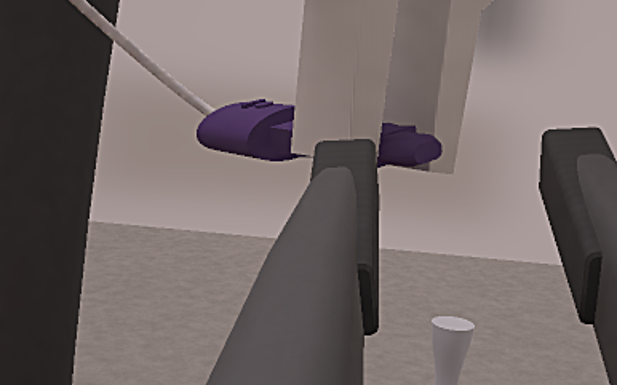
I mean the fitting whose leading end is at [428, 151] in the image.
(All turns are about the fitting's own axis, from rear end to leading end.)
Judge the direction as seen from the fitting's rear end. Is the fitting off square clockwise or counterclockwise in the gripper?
Clockwise
